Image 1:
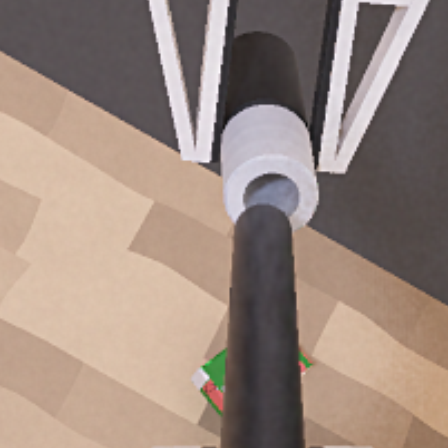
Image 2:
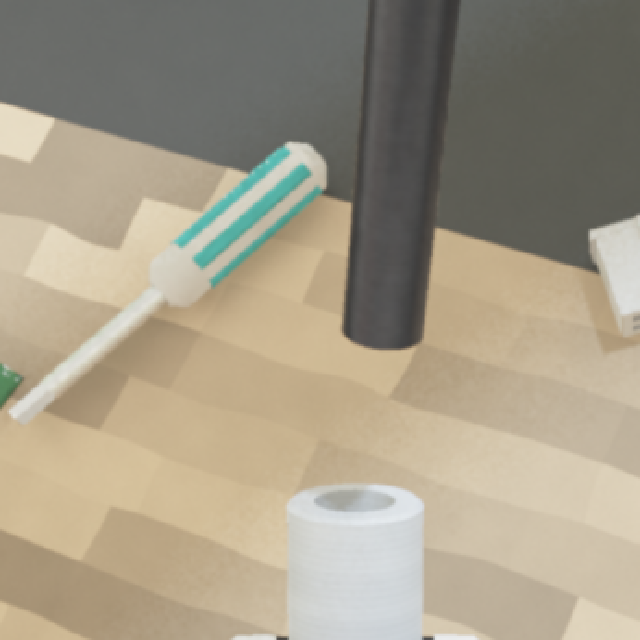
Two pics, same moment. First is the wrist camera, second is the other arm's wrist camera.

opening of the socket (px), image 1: (271, 198)
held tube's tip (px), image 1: (262, 232)
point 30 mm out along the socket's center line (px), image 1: (286, 326)
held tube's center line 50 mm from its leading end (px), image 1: (262, 361)
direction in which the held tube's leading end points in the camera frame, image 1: [0.00, -0.22, 0.98]
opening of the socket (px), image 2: (355, 500)
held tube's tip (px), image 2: (382, 332)
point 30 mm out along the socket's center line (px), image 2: (355, 147)
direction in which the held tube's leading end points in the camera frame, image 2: [-0.08, 0.87, 0.48]
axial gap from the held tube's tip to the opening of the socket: 15 mm
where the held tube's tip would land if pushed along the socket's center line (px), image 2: (381, 512)
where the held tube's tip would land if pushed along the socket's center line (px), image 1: (256, 171)
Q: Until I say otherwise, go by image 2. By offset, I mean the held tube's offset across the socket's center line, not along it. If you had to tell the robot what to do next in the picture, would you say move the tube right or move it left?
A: I'd say move it left.
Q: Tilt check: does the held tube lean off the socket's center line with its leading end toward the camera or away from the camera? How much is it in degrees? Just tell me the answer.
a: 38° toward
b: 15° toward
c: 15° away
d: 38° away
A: c
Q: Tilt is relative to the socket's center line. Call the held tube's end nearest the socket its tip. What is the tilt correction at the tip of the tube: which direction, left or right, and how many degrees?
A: Right, 5°
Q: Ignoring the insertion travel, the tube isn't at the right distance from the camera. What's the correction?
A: Move it farther from the camera.
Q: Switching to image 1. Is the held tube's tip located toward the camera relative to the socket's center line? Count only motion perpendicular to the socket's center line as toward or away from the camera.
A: yes
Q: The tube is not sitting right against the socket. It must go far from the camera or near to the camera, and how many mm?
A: Far from the camera, by 4 mm.
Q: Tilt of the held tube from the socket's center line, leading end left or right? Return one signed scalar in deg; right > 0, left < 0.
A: 1
